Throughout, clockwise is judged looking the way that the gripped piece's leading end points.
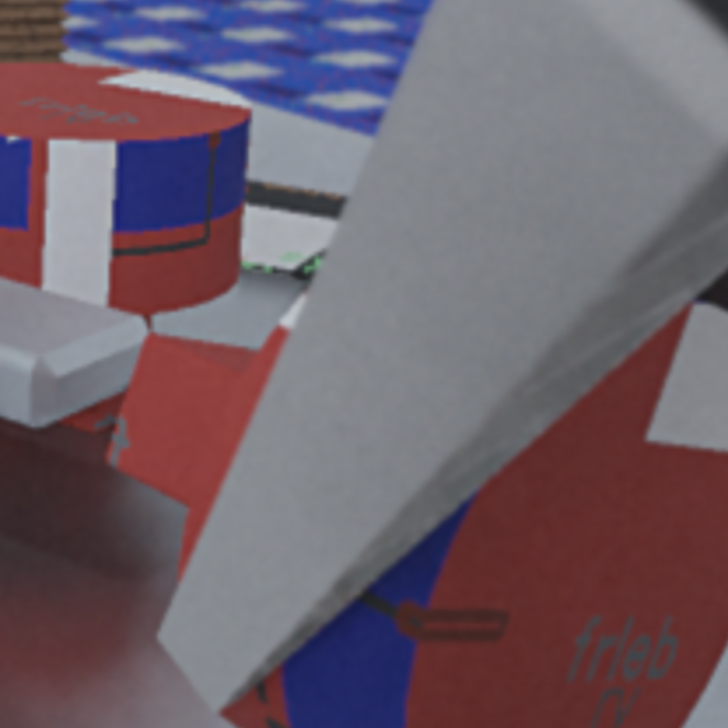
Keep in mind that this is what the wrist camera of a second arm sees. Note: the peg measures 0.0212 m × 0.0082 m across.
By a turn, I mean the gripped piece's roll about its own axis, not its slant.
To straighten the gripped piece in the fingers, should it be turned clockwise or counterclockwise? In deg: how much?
29 degrees counterclockwise
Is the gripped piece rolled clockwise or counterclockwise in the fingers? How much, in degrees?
29 degrees clockwise
